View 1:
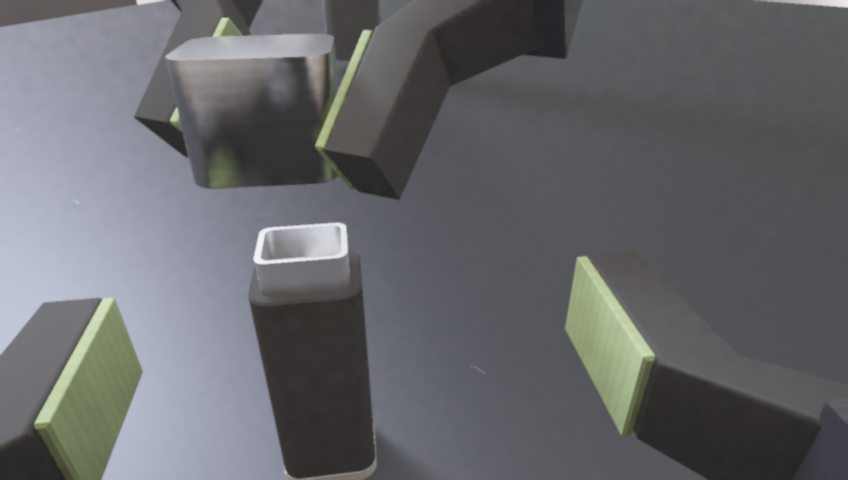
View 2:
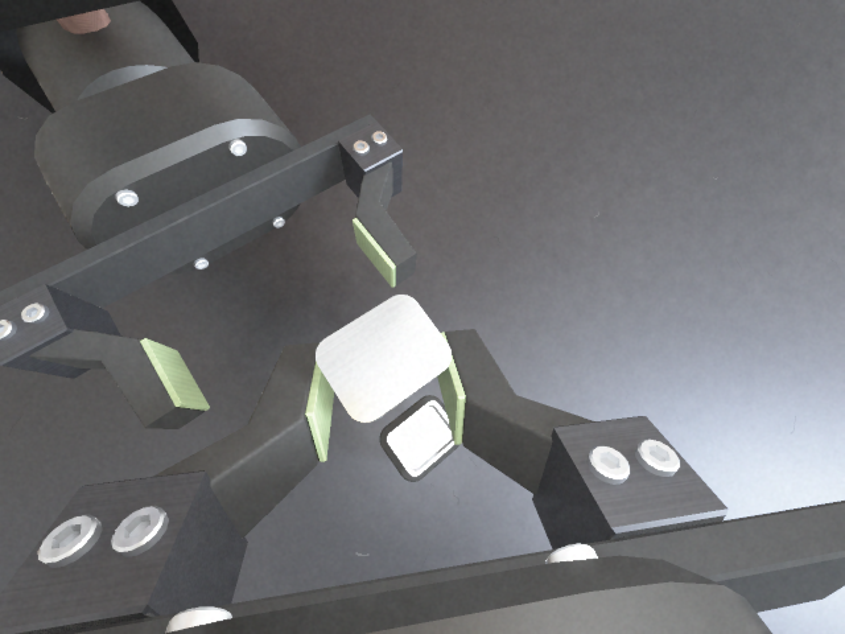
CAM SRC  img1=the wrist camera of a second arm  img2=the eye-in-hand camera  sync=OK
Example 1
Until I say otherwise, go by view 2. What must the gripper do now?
Turn the gripped lid 2.0° anticlockwise, as seen from its rear end. Shift the gripped lid 13.0 mm to the right and 17.7 mm toward the bottom of the picture. Then push it straight on.

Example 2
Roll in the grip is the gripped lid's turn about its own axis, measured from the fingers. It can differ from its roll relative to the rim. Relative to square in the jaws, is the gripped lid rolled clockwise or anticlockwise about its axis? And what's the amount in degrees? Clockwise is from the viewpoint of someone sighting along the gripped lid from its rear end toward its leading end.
anticlockwise, 29.3°
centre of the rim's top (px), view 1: (302, 242)
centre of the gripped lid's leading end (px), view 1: (273, 164)
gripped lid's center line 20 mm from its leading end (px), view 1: (256, 50)
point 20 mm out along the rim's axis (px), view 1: (291, 166)
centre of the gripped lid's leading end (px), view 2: (385, 368)
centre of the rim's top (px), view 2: (424, 437)
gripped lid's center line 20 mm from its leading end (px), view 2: (384, 355)
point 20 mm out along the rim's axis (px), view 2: (430, 438)
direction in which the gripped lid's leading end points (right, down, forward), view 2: [-0.10, 0.30, 0.95]
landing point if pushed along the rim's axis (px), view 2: (387, 384)
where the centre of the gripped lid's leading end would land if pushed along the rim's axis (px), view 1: (294, 297)
